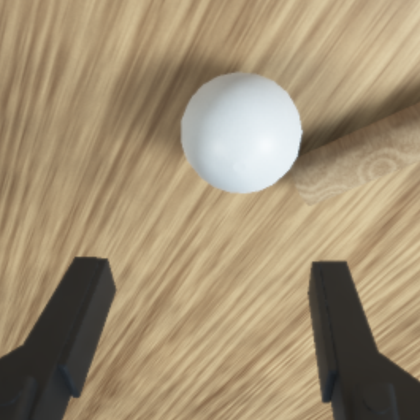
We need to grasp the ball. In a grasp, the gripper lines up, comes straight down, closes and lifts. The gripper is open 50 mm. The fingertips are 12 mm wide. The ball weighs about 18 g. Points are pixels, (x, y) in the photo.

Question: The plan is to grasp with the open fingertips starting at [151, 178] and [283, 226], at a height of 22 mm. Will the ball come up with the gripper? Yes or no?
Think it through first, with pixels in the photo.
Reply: Way in: clear.
Between the pads: nothing. They close 2 mm to the side of it.
Answer: No
